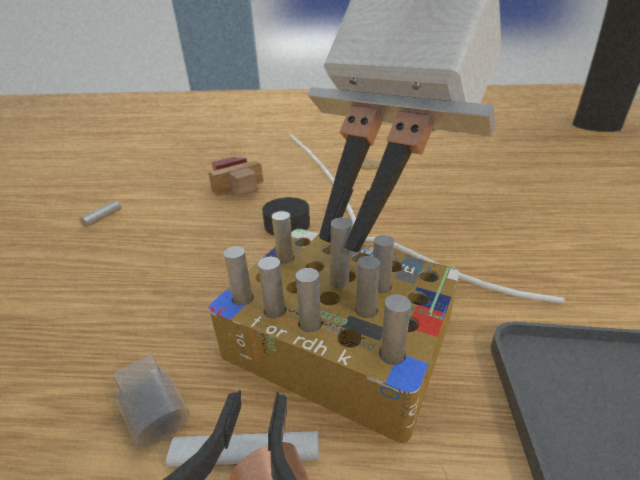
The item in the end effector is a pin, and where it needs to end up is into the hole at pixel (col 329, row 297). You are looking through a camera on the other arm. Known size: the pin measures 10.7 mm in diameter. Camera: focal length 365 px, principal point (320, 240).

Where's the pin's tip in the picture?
(339, 282)
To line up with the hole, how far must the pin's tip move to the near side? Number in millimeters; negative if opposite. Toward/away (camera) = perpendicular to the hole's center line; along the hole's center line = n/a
+10
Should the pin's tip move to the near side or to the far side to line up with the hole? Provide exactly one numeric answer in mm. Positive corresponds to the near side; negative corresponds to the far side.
+10
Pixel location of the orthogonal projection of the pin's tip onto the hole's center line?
(329, 293)
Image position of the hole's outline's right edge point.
(340, 297)
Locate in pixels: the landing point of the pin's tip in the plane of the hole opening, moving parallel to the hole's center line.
(339, 285)
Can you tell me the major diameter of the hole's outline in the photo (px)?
21 px
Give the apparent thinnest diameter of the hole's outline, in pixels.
14 px
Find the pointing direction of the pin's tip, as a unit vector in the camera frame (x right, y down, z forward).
[0.00, 0.82, 0.57]
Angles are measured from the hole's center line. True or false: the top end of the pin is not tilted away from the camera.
True
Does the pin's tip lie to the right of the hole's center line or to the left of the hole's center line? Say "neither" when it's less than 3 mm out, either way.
Right
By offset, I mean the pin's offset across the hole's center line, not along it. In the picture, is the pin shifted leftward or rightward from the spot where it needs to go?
It's shifted rightward.
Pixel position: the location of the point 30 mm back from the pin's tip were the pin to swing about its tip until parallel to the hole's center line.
(339, 237)
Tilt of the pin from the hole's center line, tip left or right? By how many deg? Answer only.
Left, 1.7 deg
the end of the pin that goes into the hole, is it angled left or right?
left
